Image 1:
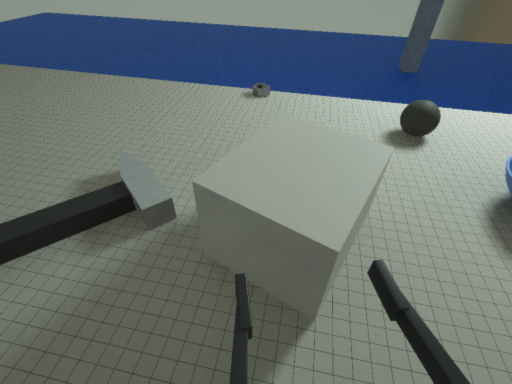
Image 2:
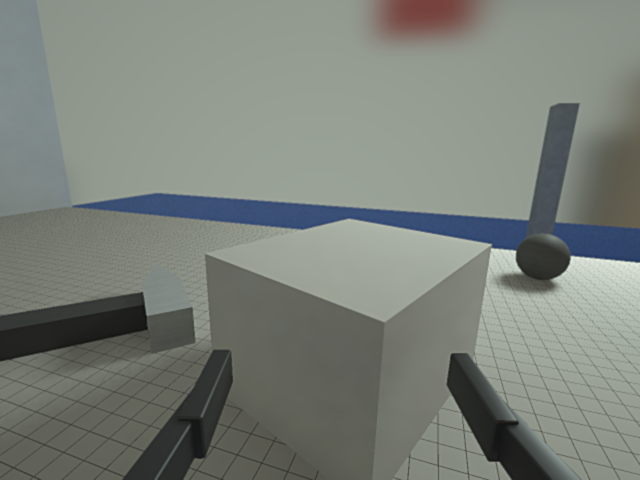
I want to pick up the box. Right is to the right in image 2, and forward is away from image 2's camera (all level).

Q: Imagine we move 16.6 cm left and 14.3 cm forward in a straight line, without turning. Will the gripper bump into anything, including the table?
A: Yes.
